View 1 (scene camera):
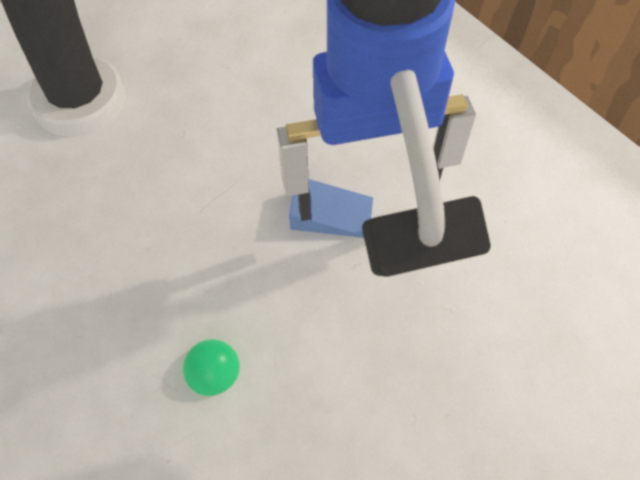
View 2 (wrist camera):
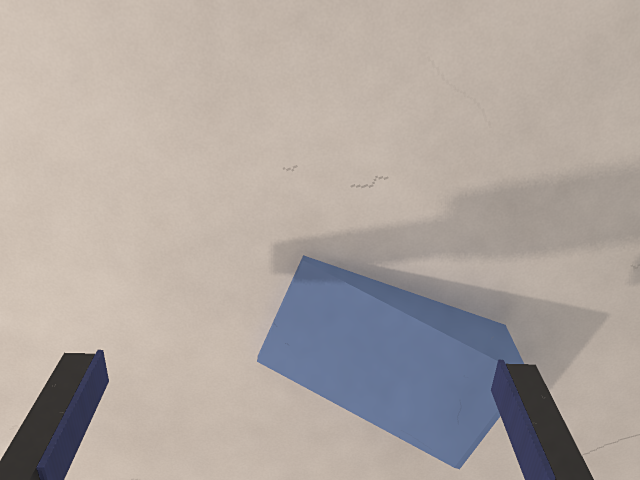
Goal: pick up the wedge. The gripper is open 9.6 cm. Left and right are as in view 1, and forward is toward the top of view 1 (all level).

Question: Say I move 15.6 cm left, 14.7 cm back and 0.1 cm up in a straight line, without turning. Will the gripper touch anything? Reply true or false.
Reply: false
